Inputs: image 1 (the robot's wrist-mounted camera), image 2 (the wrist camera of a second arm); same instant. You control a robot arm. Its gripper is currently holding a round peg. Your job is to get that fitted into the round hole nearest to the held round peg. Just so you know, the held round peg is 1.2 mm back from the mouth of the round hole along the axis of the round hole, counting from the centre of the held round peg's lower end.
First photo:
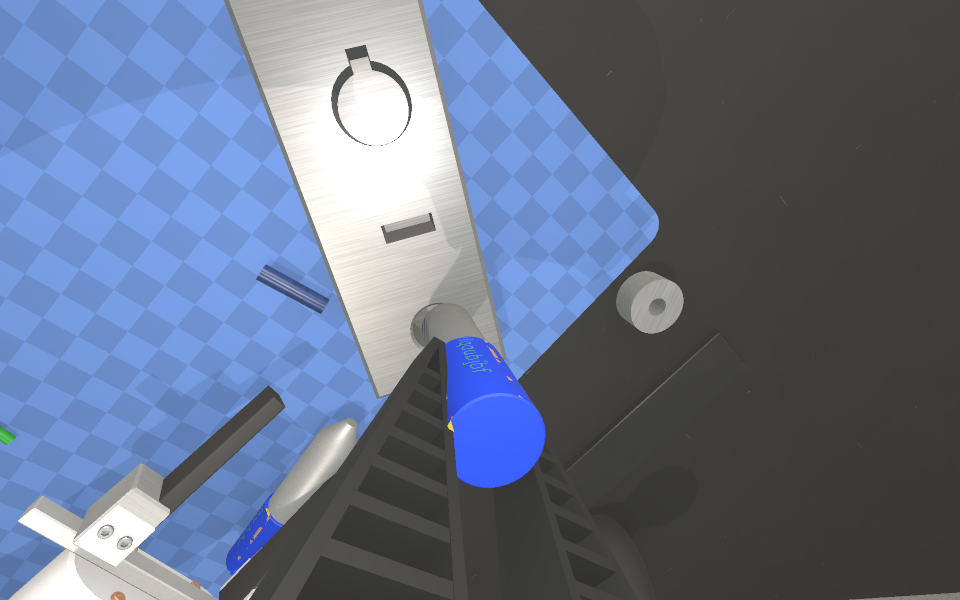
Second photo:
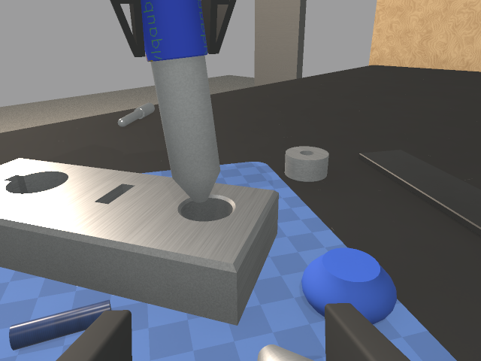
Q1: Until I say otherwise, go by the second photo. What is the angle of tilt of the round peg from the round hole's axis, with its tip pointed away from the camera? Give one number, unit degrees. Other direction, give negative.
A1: -4
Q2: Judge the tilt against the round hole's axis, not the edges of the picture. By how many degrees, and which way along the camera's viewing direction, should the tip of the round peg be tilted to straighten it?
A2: 4° away from the camera
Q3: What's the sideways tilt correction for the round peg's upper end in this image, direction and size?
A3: Right, 5°
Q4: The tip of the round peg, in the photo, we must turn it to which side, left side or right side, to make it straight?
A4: left
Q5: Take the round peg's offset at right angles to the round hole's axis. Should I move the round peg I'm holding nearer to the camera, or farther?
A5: I should move it nearer.
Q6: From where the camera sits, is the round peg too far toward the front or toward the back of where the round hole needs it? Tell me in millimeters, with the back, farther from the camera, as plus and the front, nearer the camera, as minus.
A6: +5 mm
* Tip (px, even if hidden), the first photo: [444, 319]
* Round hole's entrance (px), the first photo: [438, 329]
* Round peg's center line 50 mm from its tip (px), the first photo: [460, 358]
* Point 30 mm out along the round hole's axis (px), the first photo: [447, 358]
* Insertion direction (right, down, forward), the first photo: [-0.20, -0.34, 0.92]
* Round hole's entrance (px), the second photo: [206, 206]
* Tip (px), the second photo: [200, 199]
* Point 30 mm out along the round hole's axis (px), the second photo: [203, 143]
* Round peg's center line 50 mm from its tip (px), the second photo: [183, 90]
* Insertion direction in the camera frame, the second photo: [0.01, 0.92, 0.40]
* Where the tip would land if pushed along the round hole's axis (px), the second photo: [200, 202]
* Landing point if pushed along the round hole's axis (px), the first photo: [443, 318]
